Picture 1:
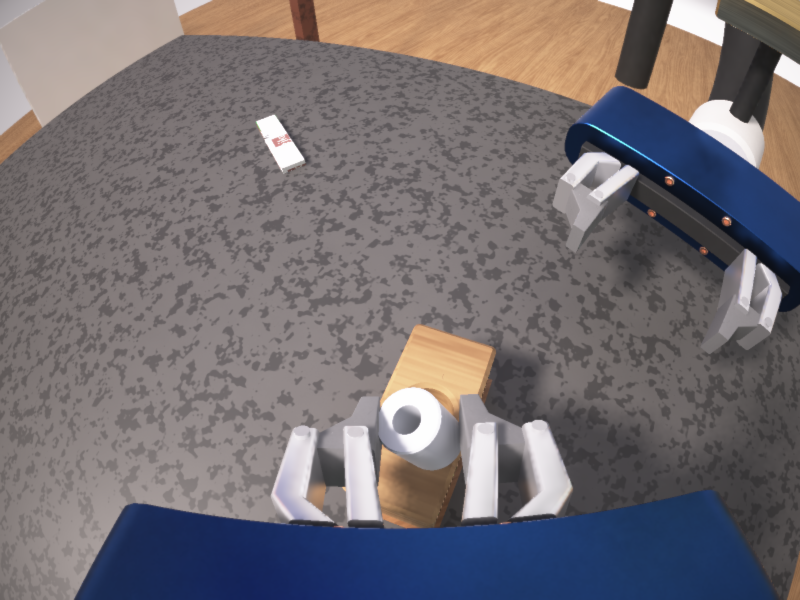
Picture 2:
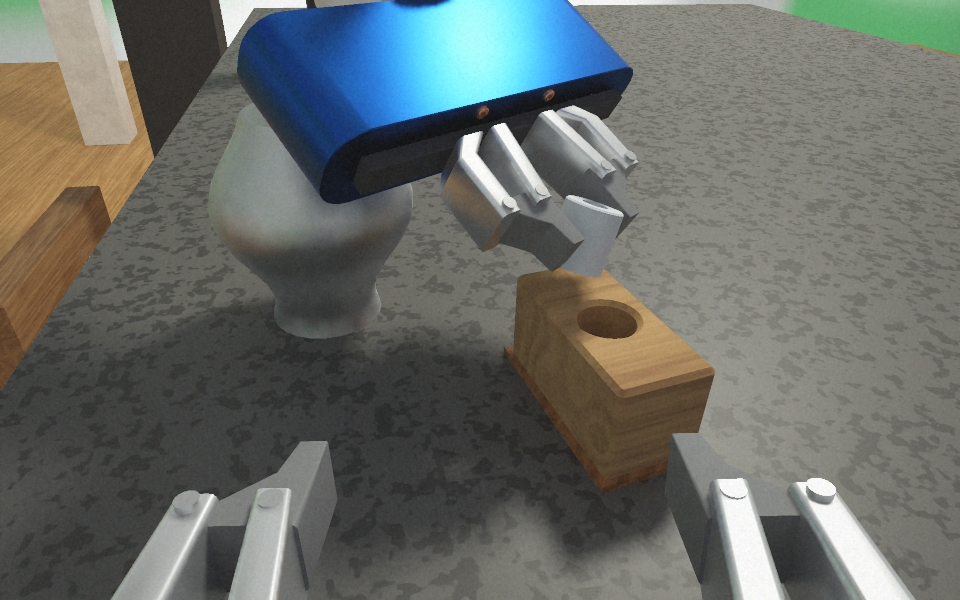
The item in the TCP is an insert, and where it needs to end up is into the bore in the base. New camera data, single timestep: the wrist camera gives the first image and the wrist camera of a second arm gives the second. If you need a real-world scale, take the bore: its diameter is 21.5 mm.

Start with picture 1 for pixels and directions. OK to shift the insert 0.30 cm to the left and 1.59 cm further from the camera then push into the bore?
Not yet. Swing the insert's top 21° to the right, pivoting on its lower end. Then make that move, and push it straight in.
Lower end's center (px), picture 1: (433, 440)
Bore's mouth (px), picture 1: (426, 411)
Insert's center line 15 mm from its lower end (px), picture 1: (417, 427)
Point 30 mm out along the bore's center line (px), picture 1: (427, 379)
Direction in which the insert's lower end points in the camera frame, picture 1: [0.39, 0.53, 0.75]
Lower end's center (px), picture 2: (573, 266)
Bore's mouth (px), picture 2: (607, 318)
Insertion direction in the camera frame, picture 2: [-0.02, 0.84, 0.54]
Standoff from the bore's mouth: 1.51 cm
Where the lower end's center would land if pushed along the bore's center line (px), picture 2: (569, 301)
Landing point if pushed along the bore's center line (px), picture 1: (432, 451)

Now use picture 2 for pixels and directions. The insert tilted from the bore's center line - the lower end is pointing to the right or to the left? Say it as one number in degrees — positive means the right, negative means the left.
-12

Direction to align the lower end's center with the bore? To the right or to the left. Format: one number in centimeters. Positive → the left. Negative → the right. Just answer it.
-1.44

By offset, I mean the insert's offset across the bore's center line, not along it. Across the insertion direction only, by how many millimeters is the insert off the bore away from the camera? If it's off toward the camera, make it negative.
+7.5 mm

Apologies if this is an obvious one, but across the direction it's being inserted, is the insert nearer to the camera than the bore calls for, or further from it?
further
